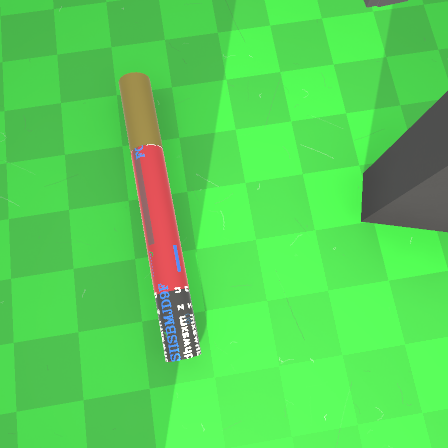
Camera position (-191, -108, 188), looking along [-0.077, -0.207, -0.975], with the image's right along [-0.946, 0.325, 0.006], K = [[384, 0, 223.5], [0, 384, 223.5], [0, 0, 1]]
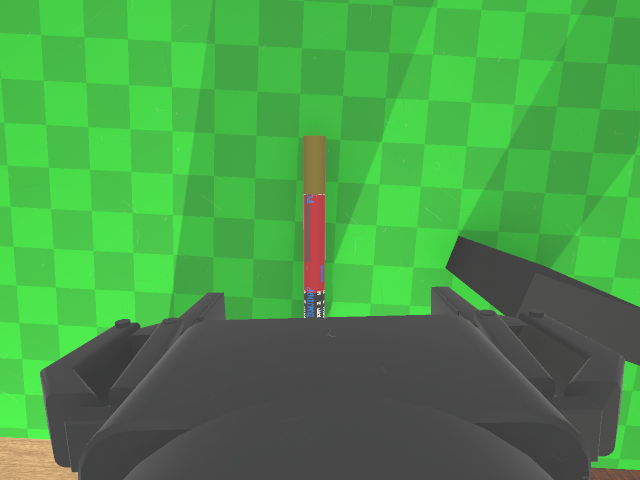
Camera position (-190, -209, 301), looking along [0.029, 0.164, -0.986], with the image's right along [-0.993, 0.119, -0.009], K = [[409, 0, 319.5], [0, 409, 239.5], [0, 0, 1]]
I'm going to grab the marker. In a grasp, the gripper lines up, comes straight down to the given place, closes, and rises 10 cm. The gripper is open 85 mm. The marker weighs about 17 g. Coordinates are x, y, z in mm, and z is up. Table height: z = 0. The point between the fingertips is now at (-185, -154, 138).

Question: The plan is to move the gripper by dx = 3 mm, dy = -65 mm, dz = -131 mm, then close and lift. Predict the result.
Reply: It's held firmly, and lifts cleanly.

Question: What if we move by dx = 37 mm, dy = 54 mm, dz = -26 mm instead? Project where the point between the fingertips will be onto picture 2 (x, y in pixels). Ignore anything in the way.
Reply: (266, 399)

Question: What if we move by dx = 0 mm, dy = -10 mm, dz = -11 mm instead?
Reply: (324, 275)
